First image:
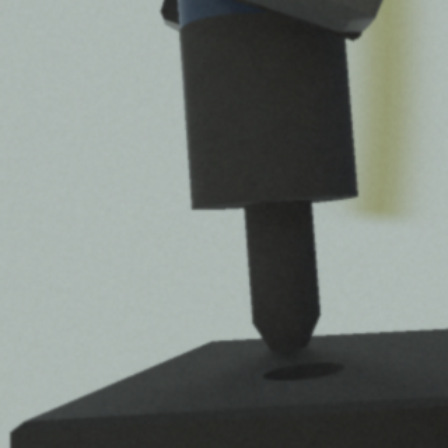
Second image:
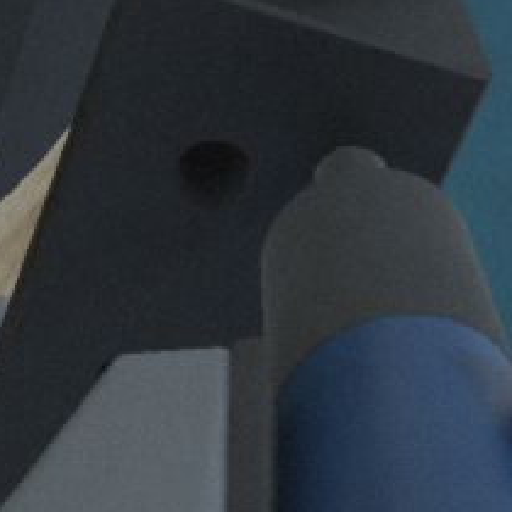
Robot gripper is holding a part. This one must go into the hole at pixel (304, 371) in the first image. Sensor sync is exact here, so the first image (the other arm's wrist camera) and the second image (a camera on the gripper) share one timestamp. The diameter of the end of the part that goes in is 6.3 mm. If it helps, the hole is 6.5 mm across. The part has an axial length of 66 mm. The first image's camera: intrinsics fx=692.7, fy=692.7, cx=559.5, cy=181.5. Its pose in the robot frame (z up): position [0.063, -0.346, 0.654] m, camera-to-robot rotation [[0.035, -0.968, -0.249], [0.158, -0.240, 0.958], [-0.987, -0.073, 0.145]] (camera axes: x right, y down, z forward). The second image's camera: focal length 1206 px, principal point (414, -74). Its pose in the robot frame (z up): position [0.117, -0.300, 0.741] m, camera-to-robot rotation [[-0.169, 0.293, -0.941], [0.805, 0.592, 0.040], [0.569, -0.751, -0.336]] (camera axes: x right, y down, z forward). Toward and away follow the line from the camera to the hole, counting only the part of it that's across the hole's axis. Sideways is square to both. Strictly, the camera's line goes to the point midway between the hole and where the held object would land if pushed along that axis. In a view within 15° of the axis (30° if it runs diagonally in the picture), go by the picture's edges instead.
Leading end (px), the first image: (289, 347)
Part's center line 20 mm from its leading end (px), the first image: (274, 144)
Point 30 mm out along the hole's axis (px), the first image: (295, 16)
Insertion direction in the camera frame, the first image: [0.04, 1.00, -0.04]
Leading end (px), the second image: (347, 164)
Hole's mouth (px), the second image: (213, 175)
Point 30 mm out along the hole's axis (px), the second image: (200, 449)
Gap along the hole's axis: 0.2 mm
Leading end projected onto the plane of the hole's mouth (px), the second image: (347, 162)
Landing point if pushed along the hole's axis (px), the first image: (289, 350)
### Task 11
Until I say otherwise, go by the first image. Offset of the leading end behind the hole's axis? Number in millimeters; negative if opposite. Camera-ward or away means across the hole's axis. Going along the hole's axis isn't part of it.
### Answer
10.9
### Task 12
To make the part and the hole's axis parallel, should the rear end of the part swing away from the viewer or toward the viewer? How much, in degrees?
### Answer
Toward, 1°
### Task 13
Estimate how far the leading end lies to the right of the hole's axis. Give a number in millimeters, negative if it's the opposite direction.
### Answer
-1.2
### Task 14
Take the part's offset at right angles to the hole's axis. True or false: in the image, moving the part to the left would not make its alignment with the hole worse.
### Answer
False
